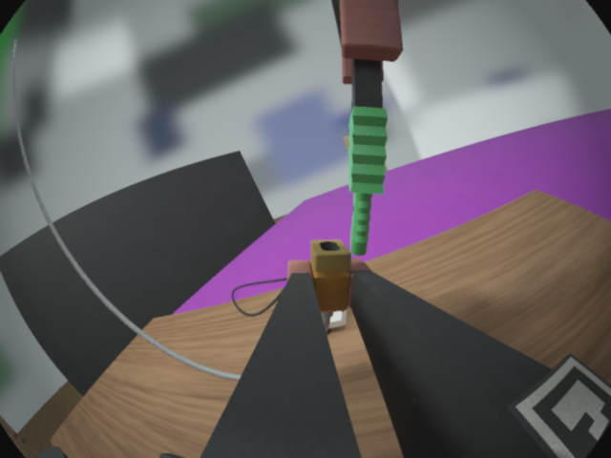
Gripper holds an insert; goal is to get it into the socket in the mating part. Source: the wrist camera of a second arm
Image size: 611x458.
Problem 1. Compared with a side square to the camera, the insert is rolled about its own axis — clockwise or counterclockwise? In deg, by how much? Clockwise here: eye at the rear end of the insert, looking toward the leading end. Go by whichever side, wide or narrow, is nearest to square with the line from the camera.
Counterclockwise, 6 degrees
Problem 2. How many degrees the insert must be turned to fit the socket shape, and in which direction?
12° counterclockwise
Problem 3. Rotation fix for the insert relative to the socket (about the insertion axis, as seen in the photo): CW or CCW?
CCW
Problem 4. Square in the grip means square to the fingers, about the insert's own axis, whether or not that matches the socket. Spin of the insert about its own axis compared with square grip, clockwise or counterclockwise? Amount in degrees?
0 degrees
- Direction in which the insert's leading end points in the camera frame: [0.00, 0.93, 0.36]
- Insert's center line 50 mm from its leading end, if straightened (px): (358, 97)
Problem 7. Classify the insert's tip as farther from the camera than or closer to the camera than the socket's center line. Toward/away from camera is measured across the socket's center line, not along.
Closer
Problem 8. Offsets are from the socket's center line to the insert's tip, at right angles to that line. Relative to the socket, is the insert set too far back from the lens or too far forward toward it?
Too far forward toward the lens, 7 mm.
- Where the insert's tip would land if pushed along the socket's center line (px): (357, 252)
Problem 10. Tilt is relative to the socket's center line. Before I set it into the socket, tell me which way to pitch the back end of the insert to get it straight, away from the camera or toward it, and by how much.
Away from the camera by 9°
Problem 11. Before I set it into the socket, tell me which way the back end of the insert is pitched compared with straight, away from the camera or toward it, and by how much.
Toward the camera by 9°
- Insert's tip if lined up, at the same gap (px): (329, 242)
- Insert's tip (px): (358, 248)
